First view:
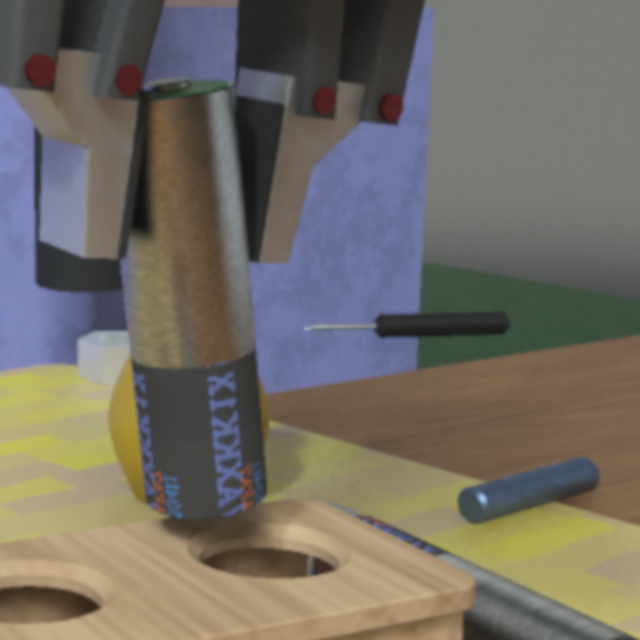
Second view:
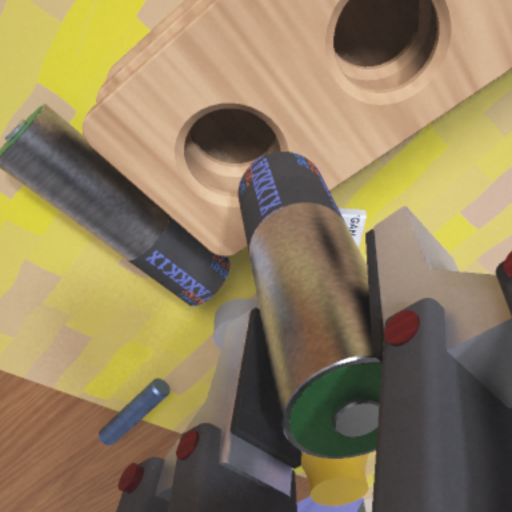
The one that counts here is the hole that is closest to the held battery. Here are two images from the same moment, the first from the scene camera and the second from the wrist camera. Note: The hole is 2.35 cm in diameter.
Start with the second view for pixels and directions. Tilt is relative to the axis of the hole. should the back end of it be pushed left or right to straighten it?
left
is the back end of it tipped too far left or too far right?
right
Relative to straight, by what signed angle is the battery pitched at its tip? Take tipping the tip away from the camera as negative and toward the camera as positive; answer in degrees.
-5°
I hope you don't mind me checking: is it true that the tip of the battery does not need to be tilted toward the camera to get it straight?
No
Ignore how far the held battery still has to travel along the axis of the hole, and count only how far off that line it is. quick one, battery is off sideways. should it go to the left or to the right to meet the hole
to the left
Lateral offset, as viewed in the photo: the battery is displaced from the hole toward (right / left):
Right
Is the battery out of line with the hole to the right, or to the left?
right
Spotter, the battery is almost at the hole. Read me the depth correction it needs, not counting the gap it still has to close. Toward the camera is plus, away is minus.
+5.6 mm
